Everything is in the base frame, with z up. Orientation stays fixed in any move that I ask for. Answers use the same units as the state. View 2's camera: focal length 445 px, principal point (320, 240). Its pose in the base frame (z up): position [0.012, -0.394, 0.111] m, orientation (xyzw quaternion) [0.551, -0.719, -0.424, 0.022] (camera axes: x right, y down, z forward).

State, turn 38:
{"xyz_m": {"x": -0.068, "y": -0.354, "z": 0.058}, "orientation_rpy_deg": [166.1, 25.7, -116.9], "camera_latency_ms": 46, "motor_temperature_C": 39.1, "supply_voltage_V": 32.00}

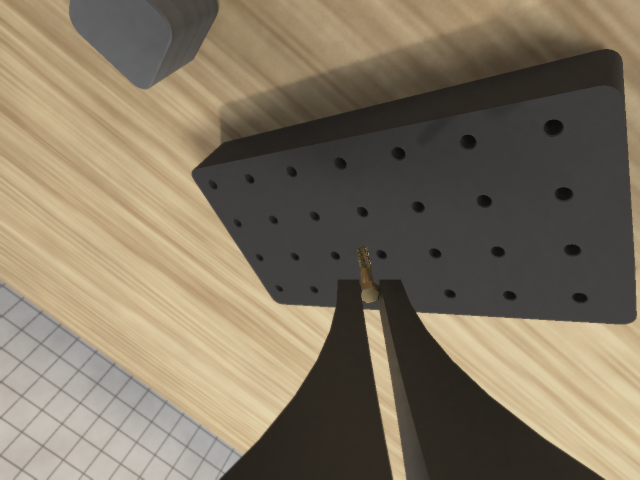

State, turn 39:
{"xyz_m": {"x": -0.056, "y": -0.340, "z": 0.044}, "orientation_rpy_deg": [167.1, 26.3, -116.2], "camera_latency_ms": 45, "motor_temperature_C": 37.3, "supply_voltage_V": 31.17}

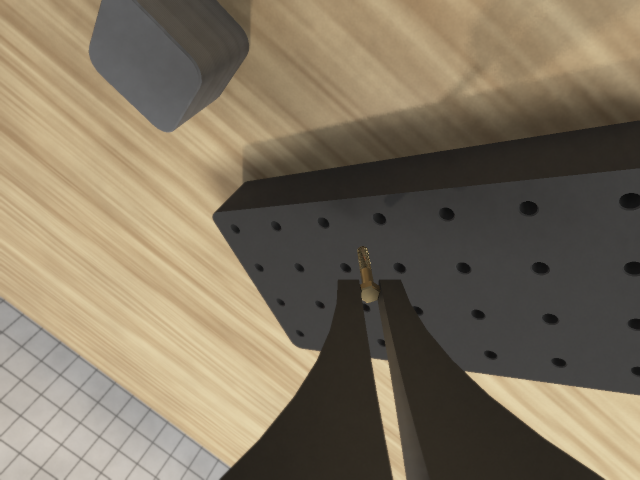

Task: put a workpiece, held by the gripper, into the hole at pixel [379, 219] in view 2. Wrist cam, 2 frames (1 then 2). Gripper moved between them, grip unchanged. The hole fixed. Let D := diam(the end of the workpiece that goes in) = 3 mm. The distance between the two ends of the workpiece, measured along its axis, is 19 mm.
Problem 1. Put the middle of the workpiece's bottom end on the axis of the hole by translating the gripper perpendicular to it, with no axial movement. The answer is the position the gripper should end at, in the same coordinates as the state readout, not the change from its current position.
{"x": -0.054, "y": -0.342, "z": 0.044}
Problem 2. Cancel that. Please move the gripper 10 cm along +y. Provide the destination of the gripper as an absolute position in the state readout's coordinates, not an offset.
{"x": -0.056, "y": -0.240, "z": 0.044}
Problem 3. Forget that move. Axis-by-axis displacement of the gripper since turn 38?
{"x": 0.012, "y": 0.014, "z": -0.014}
